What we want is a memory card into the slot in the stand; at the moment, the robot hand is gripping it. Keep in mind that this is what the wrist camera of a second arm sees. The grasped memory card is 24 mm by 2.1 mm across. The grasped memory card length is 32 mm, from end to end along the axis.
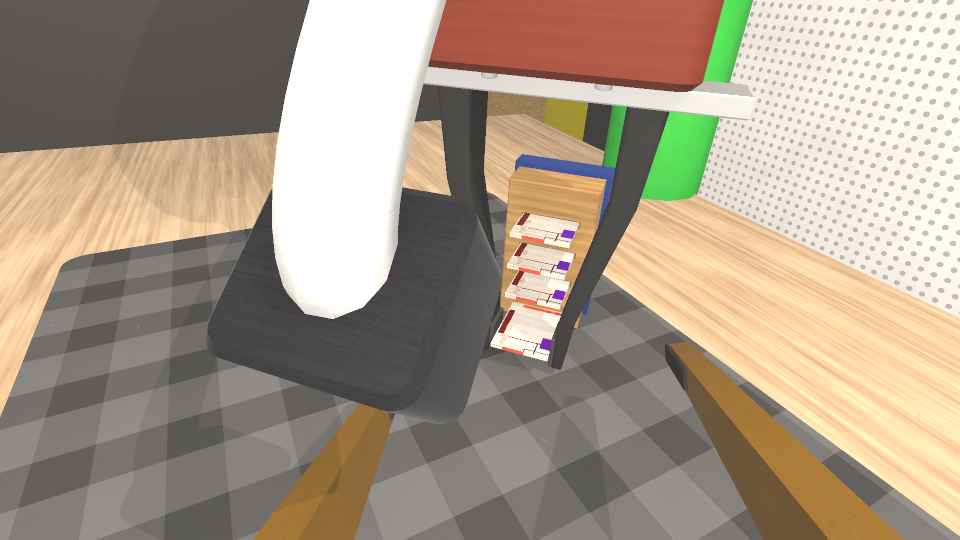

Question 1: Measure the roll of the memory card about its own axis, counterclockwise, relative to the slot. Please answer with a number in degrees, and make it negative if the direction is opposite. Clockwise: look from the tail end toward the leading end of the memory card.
0
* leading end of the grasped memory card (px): (537, 309)
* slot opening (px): (539, 305)
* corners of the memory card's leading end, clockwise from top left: (512, 301), (563, 313), (563, 317), (512, 305)
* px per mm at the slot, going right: 2.2
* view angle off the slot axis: 36 deg
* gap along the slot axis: 3.7 mm
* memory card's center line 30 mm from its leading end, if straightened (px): (519, 349)
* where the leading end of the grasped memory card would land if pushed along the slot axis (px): (539, 305)
